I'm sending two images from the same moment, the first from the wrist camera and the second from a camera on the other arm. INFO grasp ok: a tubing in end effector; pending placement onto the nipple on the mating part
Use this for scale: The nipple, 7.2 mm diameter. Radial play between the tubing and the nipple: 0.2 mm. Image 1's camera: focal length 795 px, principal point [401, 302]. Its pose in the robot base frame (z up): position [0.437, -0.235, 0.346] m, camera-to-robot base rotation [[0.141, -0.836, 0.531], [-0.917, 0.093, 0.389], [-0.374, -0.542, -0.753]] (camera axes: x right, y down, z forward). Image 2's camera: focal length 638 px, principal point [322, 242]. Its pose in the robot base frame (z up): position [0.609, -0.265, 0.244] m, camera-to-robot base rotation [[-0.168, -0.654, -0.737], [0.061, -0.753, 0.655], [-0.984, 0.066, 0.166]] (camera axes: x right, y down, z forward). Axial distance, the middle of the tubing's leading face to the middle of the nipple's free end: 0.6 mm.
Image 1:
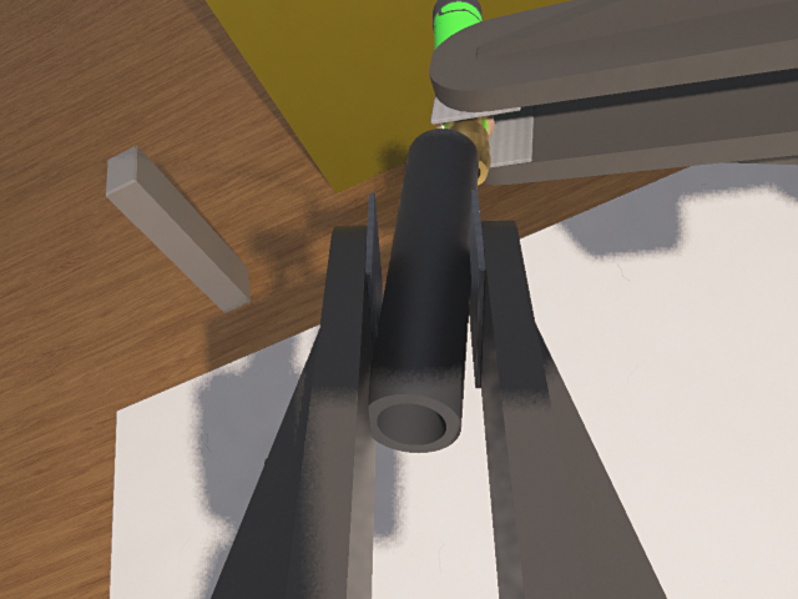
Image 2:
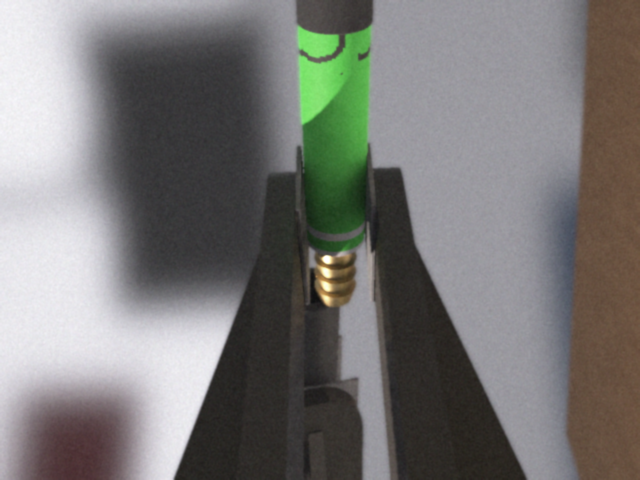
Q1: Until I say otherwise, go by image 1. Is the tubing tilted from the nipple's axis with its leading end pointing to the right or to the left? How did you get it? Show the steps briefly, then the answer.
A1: Leading end at [443, 157]
30 mm back along its center line: [426, 298]
If it were straight, that would be at [449, 299]
The difference has a component of 22.3 px to the left
At about 7.99 px/mm, that's 22.3 / 7.99 = 2.8 mm
Its rear end leans asin(2.8 / 30) = 5° that way, so its leading end points to the right
So: right
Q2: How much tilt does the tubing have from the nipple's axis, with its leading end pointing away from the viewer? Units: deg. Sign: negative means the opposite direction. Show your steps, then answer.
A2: If it were straight, the tubing would be seen about 36° from end-on
It's seen about 36° from end-on
Its rear end leans 36 - 36 = 0°
So: 0
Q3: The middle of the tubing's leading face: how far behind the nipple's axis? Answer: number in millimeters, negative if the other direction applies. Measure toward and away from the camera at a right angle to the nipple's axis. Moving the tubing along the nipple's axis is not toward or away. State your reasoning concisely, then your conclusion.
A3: Image 1: leading end at [443, 157], nipple at [469, 173]
Image 2: leading end at [311, 287], nipple at [335, 296]
Let g be the gap along the axis, d the offset away from image 1's camera, and s the offset to the right in image 1
s ≈ -3.8 mm
In image 1 it looks -2.7 mm out along the axis: 0.6 g + 0.8 d + 0.02 s = -2.7
In image 2 it looks -1.5 mm out along the axis: 0.74 g - 0.14 d + 0.66 s = -1.5
Solving: g = 0.6 mm, d = -3.8 mm
So: -3.8
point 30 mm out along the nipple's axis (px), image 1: [480, 314]
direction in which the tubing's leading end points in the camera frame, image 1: [0.11, -0.71, 0.69]
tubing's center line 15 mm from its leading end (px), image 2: [311, 339]
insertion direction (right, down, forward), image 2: [-0.02, -0.79, -0.61]
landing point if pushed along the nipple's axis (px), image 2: [311, 285]
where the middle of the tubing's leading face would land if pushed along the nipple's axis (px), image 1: [443, 155]
